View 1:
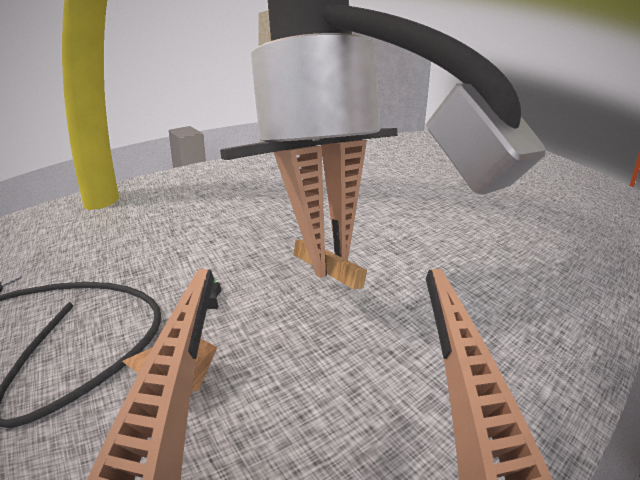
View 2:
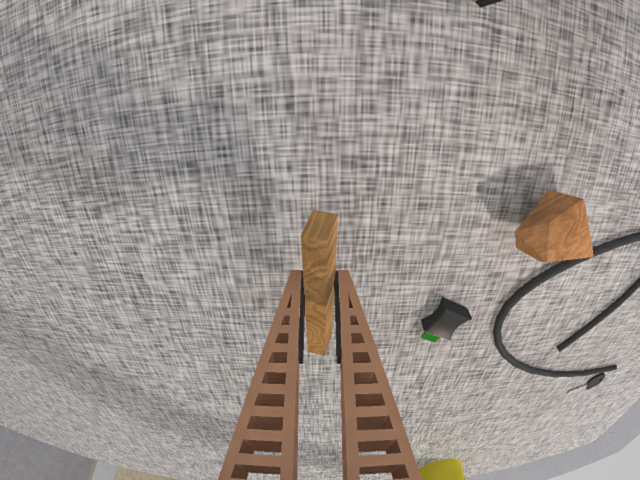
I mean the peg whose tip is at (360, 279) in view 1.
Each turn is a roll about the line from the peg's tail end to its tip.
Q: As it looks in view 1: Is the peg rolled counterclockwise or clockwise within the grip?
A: Clockwise
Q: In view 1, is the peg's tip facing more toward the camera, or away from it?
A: Toward
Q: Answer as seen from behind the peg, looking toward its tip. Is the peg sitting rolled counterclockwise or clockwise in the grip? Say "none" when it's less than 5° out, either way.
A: Counterclockwise
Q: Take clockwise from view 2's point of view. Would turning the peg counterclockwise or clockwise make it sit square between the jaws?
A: Counterclockwise
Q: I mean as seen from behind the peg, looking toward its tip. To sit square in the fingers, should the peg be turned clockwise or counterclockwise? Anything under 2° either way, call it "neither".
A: Clockwise
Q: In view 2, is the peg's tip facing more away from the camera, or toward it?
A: Toward
